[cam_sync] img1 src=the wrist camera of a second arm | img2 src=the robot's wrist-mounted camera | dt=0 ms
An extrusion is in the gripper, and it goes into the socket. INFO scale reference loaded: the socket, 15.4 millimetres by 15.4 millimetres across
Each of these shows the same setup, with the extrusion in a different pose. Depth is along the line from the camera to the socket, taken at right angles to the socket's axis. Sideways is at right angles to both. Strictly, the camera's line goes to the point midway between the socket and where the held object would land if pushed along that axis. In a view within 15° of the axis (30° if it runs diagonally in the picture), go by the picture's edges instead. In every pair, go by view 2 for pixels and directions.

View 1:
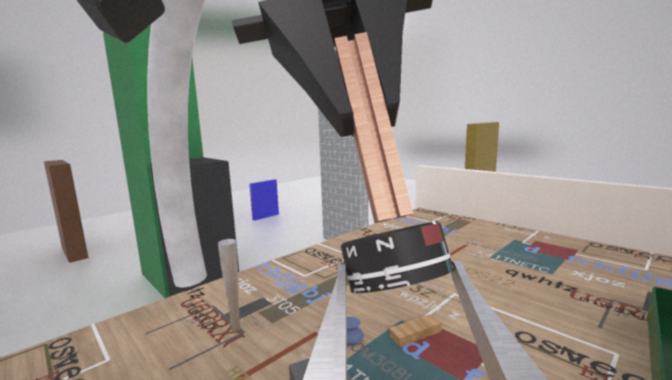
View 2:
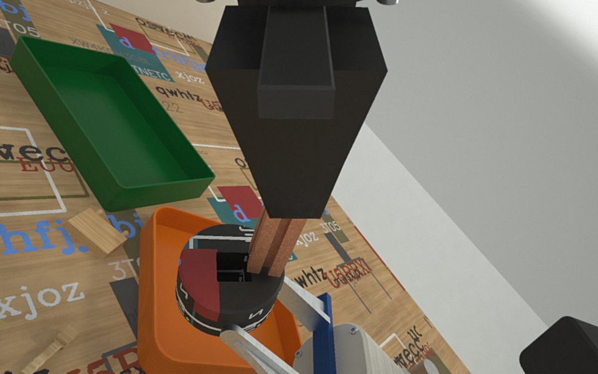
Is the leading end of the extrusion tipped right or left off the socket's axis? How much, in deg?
1 degree left
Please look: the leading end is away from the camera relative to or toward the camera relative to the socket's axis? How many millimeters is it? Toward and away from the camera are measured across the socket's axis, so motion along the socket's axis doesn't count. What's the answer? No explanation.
5 mm away
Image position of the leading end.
(264,260)
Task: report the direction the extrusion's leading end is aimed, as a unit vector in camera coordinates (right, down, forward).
[-0.28, 0.69, 0.67]

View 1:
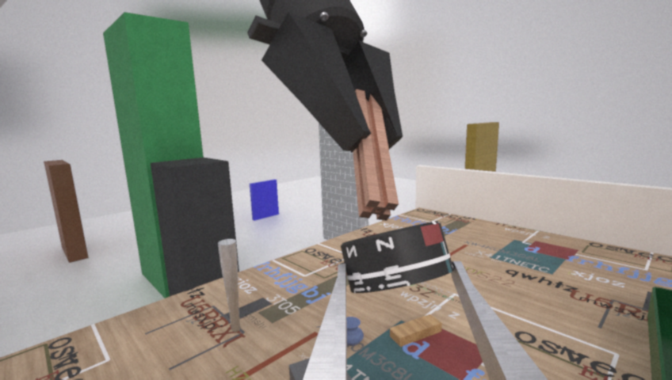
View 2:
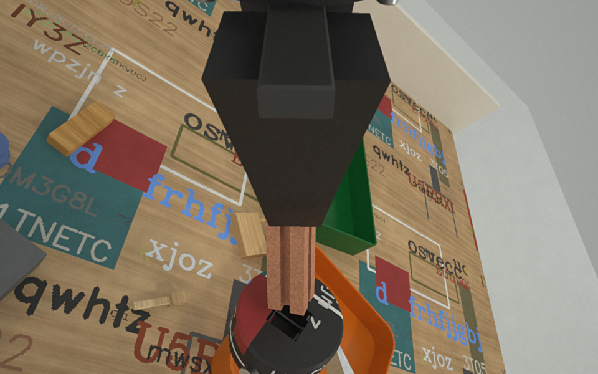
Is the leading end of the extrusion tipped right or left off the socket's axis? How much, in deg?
24 degrees right
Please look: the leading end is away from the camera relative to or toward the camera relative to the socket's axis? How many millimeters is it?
0 mm
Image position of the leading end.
(291,300)
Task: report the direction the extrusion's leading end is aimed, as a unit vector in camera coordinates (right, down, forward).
[-0.01, 0.93, 0.36]

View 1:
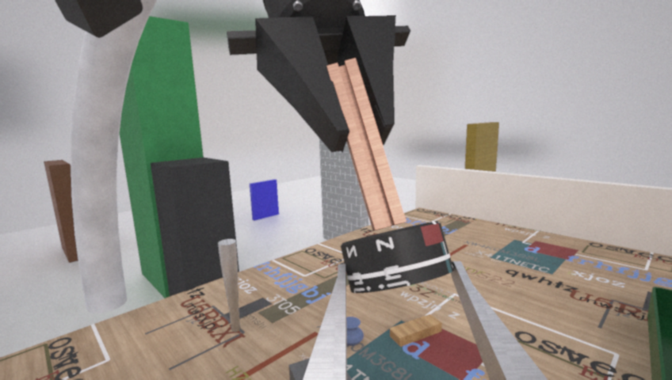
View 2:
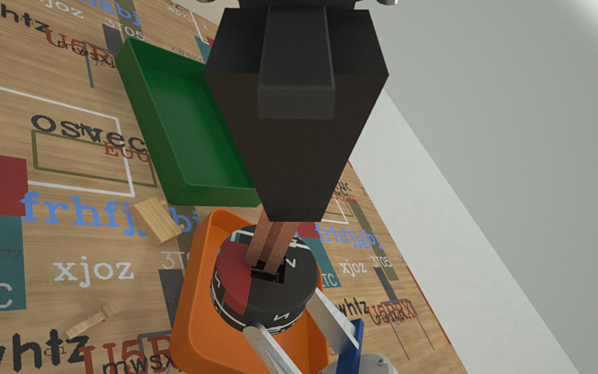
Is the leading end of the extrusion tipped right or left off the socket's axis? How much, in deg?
1 degree left
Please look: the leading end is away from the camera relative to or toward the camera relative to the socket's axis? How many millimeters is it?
3 mm away
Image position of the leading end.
(264,255)
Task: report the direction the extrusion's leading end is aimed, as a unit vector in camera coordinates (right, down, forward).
[-0.28, 0.65, 0.71]

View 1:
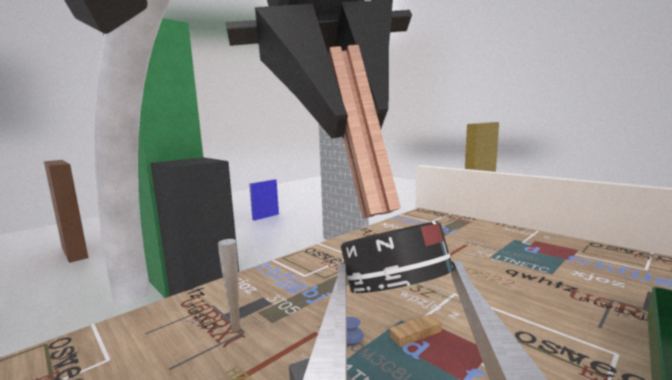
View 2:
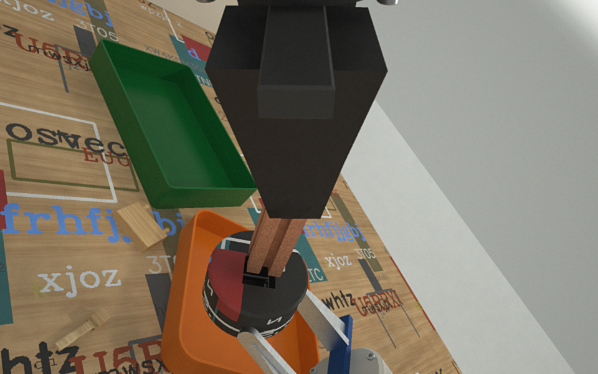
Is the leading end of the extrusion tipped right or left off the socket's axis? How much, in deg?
0 degrees
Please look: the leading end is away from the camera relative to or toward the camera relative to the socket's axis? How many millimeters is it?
0 mm
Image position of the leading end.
(264,260)
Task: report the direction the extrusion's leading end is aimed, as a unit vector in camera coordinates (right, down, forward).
[-0.28, 0.69, 0.67]
